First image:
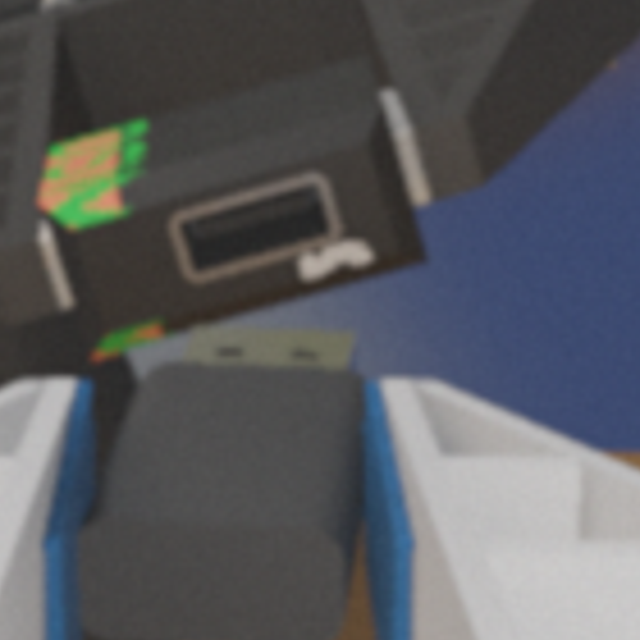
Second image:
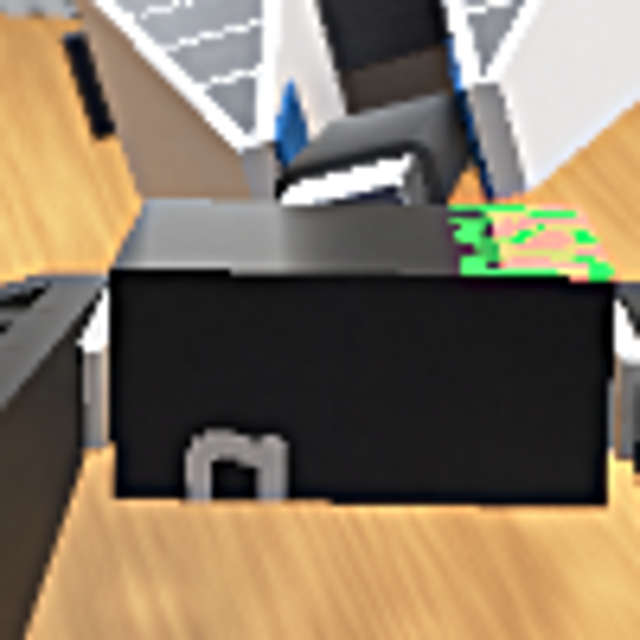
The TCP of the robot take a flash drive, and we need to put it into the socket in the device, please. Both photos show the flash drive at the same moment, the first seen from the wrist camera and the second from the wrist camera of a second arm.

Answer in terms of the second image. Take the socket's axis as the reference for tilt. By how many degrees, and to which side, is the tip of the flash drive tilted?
8° to the left
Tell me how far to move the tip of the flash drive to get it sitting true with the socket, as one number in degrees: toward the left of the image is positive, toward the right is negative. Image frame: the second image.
-8°
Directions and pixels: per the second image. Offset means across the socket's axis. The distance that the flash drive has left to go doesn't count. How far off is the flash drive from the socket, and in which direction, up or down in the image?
1.6 mm down
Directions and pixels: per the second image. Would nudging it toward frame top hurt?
No
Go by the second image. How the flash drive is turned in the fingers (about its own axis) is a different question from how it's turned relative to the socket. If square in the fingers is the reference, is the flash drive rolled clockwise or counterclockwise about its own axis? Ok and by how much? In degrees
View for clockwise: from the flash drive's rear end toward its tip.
0 deg
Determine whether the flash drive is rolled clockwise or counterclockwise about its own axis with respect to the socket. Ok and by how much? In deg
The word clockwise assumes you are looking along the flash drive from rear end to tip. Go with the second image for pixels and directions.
Clockwise, 16 deg
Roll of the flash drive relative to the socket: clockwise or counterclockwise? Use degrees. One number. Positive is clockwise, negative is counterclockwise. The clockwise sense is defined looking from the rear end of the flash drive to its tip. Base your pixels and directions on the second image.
16
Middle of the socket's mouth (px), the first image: (255, 228)
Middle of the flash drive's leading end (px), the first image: (275, 356)
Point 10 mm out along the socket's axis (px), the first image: (259, 259)
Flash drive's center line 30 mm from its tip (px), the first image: (226, 522)
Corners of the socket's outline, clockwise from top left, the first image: (176, 221), (317, 180), (334, 234), (193, 275)
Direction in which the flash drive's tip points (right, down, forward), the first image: [0.12, -0.31, 0.94]
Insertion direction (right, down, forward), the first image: [-0.02, -0.28, 0.96]
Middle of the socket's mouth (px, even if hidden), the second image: (336, 288)
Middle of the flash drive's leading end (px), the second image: (340, 220)
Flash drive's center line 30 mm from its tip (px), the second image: (386, 158)
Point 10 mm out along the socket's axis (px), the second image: (338, 256)
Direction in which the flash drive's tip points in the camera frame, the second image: [-0.17, 0.23, -0.96]
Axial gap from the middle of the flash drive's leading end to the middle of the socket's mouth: 30.8 mm
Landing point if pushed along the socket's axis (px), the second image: (334, 310)
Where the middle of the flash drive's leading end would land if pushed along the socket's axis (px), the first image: (261, 245)
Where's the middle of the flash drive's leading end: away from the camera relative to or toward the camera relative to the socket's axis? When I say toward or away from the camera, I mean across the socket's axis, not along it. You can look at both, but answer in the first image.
Away
